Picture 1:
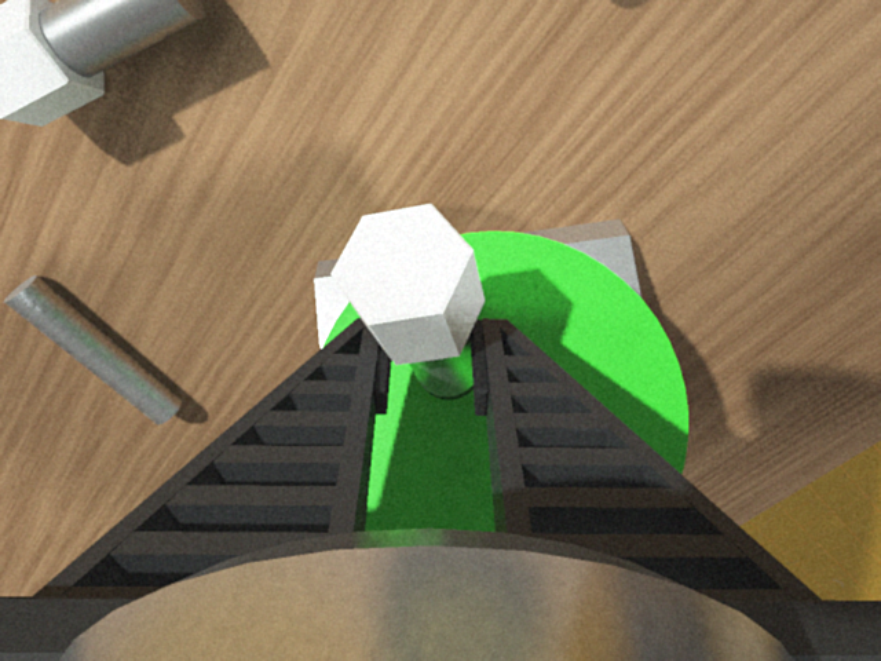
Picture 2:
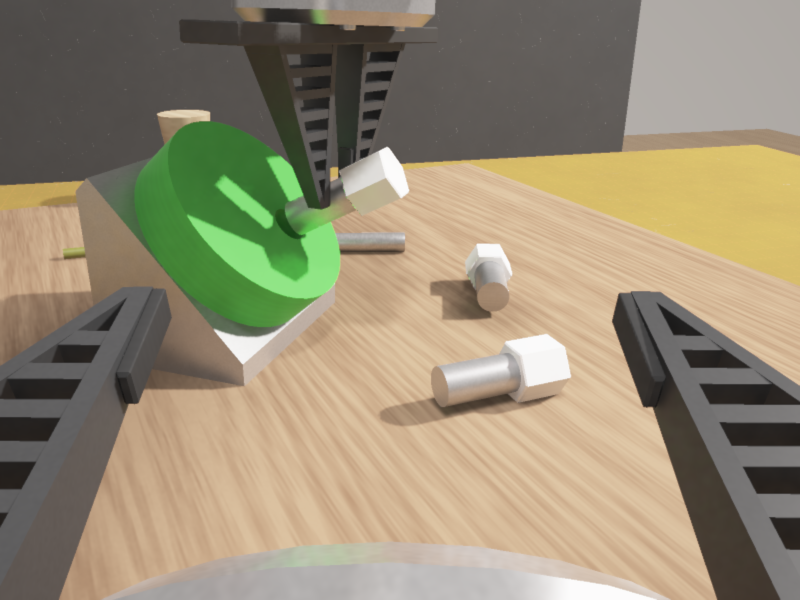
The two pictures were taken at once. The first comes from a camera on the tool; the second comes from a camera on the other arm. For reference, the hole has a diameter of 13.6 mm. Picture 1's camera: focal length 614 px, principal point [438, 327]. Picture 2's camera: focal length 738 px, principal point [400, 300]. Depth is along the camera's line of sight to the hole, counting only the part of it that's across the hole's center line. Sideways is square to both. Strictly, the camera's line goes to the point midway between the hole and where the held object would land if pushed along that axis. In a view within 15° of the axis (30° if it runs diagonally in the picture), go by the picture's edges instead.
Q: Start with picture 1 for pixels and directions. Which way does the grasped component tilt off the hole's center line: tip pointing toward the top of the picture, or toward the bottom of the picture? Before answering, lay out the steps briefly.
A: Tip at [447, 365]
30 mm back along its center line: [418, 300]
If it were straight, that would be at [437, 342]
The difference has a component of 43.6 px toward the top of the picture
At about 6.31 px/mm, that's 43.6 / 6.31 = 6.9 mm
Its tail end leans asin(6.9 / 30) = 13° that way, so its tip points toward the bottom of the picture
So: down
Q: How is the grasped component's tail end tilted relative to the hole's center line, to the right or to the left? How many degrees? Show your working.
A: Tip at [447, 365]
30 mm back along its center line: [418, 300]
If it were straight, that would be at [437, 342]
The difference has a component of 19.4 px to the left
At about 6.4 px/mm, that's 19.4 / 6.4 = 3.0 mm
Its tail end leans asin(3.0 / 30) = 6° that way, so its tip points to the right
So: left, 6 degrees
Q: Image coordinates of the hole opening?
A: [449, 367]
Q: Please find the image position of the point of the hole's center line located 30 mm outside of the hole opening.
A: [439, 345]
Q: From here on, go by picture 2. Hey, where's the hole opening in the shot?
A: [289, 224]
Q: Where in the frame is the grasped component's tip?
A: [295, 218]
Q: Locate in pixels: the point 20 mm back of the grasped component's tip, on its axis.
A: [340, 197]
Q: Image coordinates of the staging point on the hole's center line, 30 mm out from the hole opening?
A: [344, 176]
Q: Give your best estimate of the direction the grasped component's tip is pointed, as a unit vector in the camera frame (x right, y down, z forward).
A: [-0.87, 0.34, 0.37]
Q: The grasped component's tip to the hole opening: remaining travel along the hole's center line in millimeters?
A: 3.6 mm
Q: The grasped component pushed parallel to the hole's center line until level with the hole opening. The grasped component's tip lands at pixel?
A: [289, 223]
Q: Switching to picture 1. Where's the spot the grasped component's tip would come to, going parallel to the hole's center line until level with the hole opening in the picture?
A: [448, 367]
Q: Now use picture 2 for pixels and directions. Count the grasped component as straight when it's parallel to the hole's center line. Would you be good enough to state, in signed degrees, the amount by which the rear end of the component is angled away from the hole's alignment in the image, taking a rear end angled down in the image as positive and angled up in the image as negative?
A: +14°
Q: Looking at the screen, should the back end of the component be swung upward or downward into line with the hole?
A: upward
